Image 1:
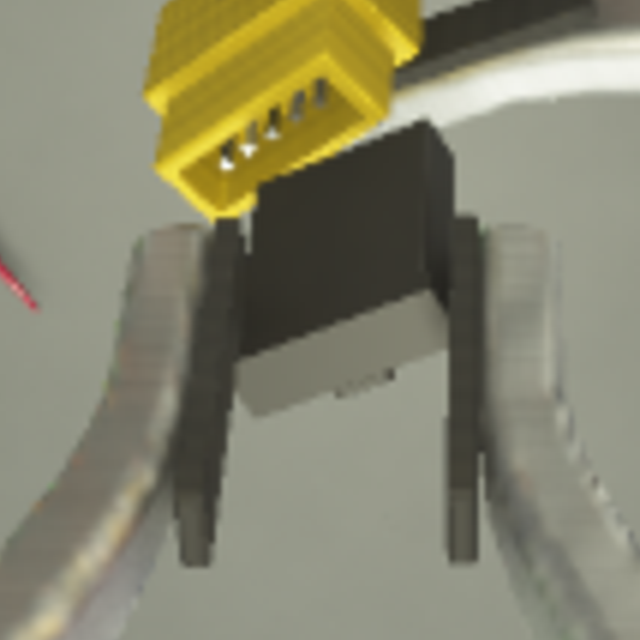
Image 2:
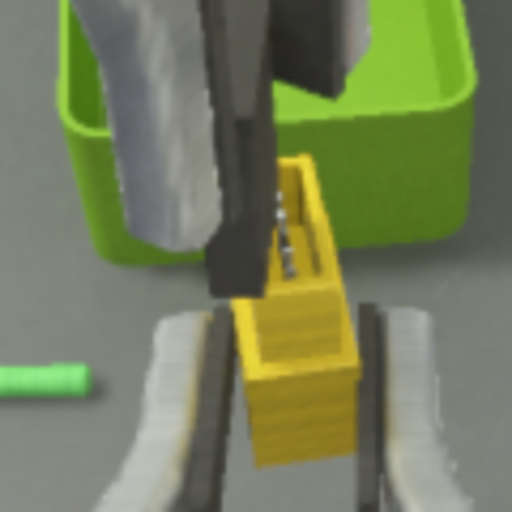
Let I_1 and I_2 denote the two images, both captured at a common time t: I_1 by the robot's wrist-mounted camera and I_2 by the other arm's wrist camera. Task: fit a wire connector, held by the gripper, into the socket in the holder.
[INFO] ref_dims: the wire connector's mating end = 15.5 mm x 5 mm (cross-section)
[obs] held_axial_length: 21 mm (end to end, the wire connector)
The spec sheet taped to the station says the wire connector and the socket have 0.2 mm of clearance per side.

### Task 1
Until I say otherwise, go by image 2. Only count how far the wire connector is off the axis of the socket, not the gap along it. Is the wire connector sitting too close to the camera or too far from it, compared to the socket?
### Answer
Too close
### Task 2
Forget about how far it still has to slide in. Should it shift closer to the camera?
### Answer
No
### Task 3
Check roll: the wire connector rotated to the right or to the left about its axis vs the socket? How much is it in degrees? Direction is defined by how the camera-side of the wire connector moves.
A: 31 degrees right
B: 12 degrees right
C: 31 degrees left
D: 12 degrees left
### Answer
D
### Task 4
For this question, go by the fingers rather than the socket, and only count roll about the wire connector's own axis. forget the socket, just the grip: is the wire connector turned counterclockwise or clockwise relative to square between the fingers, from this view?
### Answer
counterclockwise
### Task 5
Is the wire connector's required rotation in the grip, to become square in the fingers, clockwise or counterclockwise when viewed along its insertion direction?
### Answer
Clockwise
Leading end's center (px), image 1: (355, 171)
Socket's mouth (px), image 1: (270, 145)
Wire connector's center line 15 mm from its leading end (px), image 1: (345, 296)
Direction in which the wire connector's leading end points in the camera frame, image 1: [-0.02, -0.61, 0.79]
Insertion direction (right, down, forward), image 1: [-0.02, -0.61, 0.79]
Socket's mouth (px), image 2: (283, 220)
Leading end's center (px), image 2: (245, 238)
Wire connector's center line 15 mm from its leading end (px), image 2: (234, 110)
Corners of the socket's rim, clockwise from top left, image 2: (246, 168), (300, 162), (324, 275), (265, 283)
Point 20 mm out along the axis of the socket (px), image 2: (272, 52)
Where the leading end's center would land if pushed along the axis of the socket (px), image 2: (248, 268)
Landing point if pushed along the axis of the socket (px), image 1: (357, 141)
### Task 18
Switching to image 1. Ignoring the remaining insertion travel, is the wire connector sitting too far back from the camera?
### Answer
No.
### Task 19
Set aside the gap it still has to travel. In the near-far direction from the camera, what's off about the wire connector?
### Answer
It's too near the camera.
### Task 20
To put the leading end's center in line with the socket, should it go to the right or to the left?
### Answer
Left
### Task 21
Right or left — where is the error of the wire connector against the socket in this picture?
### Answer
Right
